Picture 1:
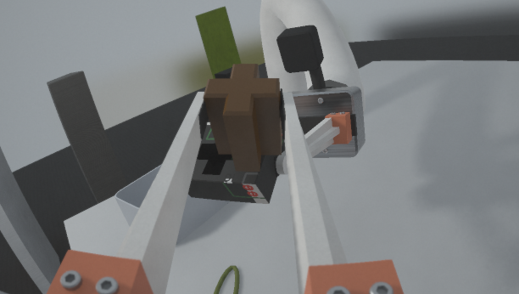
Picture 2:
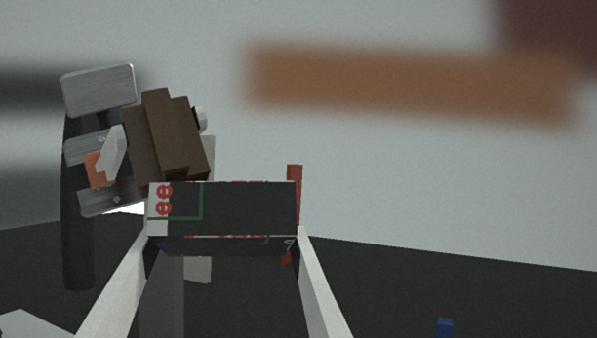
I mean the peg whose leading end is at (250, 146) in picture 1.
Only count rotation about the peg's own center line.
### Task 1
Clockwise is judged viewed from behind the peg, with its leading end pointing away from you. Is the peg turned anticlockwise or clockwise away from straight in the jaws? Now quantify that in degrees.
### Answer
clockwise, 4°

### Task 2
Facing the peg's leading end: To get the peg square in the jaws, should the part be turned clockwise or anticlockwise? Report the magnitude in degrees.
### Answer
clockwise, 4°

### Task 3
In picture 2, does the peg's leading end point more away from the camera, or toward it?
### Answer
toward

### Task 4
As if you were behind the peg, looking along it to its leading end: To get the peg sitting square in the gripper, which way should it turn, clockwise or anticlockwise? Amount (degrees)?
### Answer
anticlockwise, 4°
